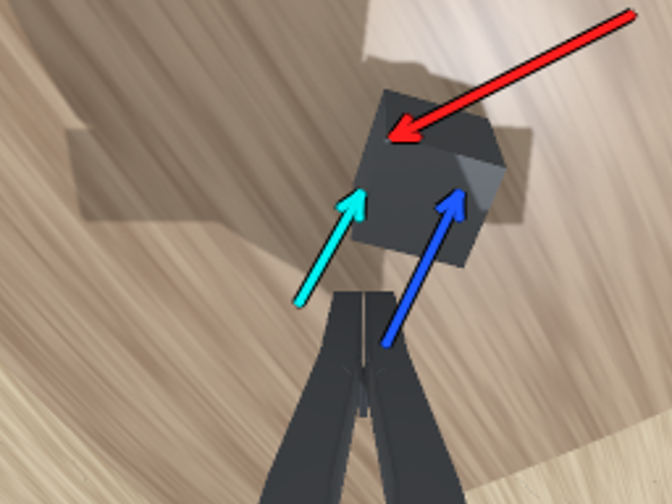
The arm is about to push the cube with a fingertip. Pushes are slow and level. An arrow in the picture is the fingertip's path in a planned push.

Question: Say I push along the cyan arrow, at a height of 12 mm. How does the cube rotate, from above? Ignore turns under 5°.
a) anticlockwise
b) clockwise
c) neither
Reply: b
